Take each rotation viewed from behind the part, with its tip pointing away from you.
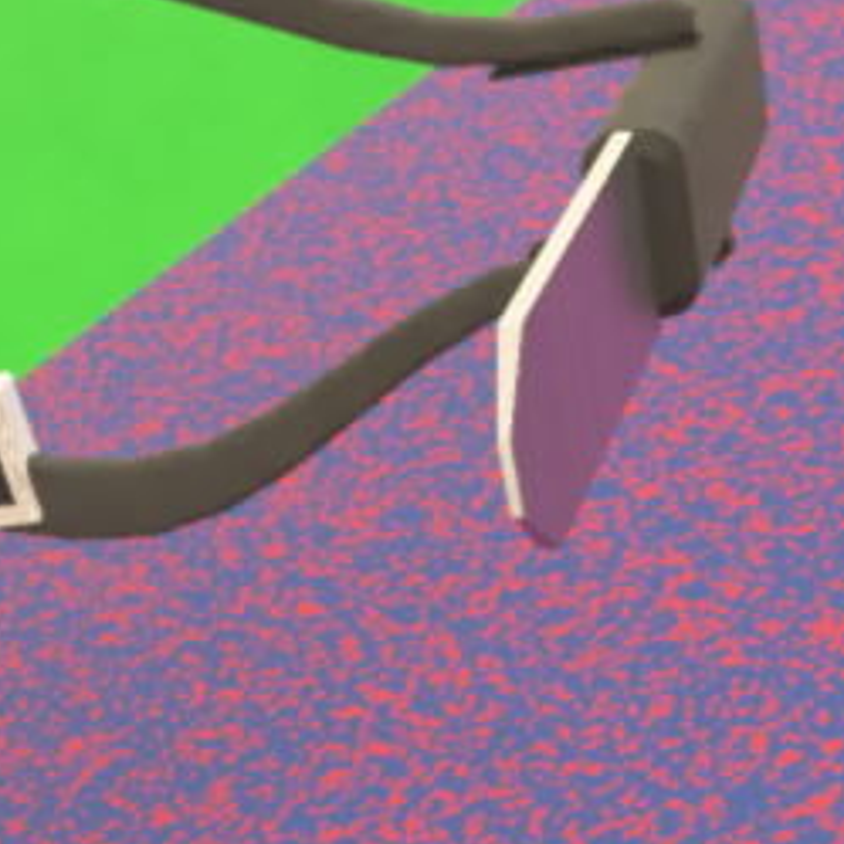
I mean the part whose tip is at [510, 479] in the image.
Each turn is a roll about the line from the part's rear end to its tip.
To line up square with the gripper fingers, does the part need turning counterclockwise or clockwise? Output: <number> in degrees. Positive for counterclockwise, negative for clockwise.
-3

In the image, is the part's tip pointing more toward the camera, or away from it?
Toward
